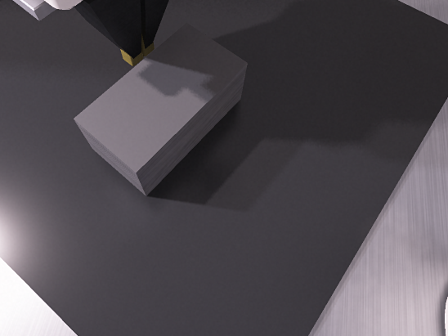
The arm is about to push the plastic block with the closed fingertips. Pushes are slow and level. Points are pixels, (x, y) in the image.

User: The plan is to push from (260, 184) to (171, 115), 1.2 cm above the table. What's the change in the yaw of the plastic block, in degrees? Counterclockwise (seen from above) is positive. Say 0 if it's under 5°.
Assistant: 0
